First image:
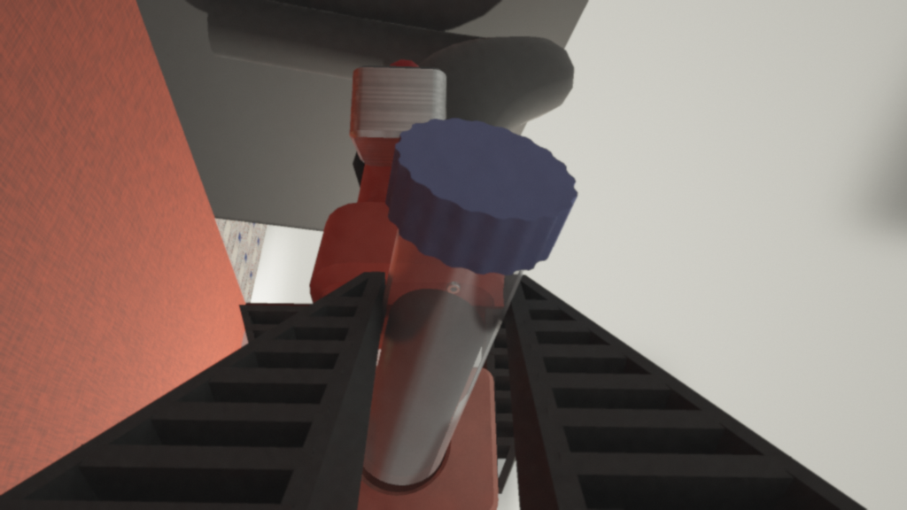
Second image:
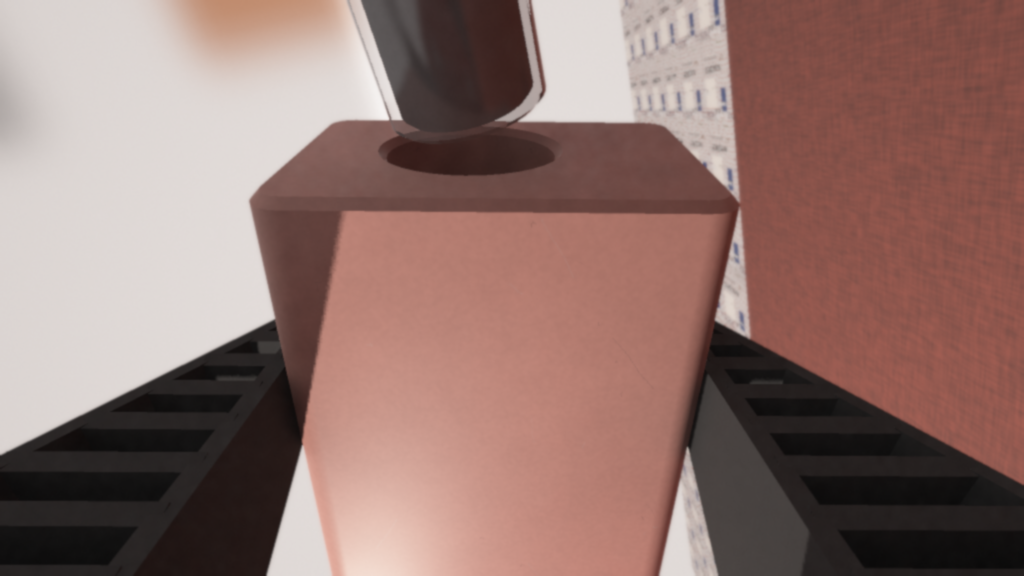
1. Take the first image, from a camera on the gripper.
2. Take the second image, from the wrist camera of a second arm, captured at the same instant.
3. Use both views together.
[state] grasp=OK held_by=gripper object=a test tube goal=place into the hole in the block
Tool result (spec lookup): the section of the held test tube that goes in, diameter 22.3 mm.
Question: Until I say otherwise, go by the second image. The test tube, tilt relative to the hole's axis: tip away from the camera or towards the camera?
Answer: away
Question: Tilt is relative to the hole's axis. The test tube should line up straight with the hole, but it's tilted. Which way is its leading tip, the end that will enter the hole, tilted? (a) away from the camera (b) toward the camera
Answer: a
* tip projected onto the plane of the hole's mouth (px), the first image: [400, 449]
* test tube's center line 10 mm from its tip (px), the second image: [450, 35]
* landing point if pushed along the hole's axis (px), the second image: [470, 143]
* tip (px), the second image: [469, 109]
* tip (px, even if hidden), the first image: [399, 442]
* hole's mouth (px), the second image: [471, 147]
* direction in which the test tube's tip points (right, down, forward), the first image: [-0.23, 0.74, 0.63]
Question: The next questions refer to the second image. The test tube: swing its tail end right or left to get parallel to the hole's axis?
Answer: right
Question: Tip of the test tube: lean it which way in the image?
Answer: Left
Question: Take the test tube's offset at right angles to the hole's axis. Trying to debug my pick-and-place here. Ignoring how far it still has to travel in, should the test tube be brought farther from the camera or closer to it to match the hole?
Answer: Closer
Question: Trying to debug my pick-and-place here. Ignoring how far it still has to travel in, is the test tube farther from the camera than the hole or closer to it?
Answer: Farther
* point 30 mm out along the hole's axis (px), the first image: [390, 391]
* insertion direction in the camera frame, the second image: [-0.01, 0.87, 0.49]
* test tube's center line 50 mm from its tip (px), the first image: [444, 301]
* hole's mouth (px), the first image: [400, 441]
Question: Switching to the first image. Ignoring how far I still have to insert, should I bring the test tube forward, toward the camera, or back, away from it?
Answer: I should bring it back.
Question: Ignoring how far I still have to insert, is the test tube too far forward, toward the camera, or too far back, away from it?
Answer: It's too far forward.
